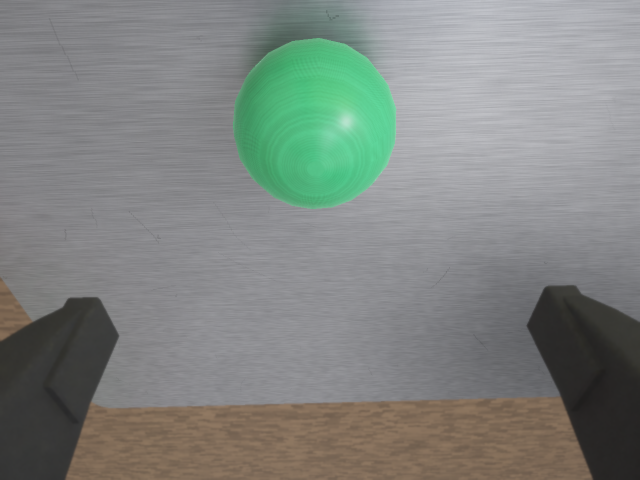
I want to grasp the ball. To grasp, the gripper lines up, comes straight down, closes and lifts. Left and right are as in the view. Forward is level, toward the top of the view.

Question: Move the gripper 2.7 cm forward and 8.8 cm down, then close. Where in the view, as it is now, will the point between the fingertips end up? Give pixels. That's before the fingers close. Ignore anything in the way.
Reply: (317, 68)

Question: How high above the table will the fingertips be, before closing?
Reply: 5.0 cm

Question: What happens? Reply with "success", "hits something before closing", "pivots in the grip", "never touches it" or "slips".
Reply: slips

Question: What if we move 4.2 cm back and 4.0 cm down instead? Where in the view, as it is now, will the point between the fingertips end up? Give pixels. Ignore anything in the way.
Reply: (319, 301)

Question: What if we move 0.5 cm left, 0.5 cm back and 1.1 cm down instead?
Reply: (302, 293)

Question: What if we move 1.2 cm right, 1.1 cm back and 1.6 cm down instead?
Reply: (365, 291)

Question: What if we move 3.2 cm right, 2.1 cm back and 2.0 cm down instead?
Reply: (427, 303)
